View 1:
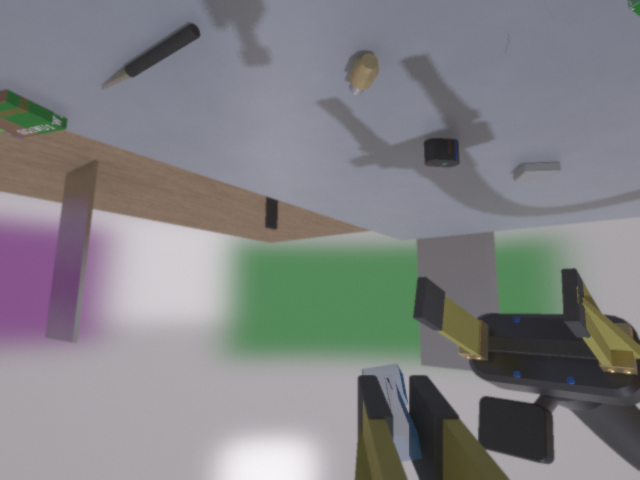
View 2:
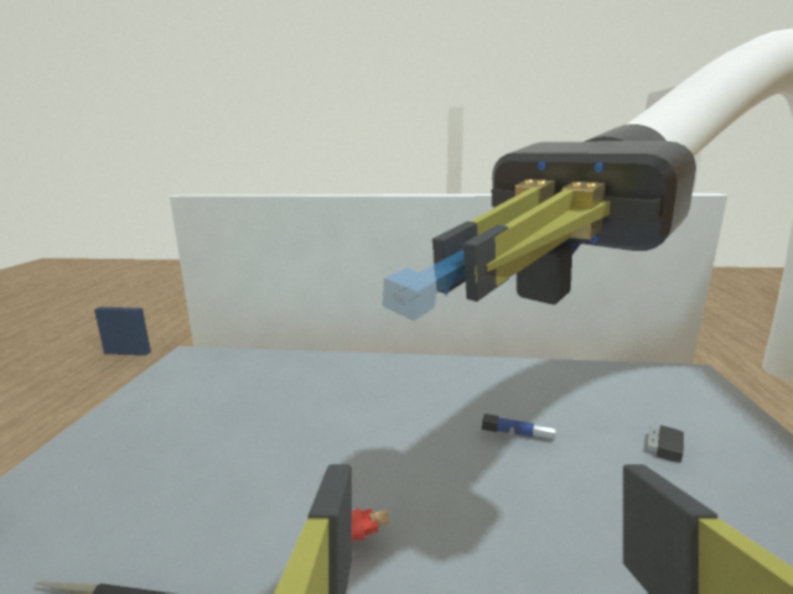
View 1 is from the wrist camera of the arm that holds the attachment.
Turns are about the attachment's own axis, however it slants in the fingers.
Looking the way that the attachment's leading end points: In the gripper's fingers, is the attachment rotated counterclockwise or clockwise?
Counterclockwise

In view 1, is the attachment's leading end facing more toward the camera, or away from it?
Away

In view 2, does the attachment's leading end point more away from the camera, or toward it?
Toward

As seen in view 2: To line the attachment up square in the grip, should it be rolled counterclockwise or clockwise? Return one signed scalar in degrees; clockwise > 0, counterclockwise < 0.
-10

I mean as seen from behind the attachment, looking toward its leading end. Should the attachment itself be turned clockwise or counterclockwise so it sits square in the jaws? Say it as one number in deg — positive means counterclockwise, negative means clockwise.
-10
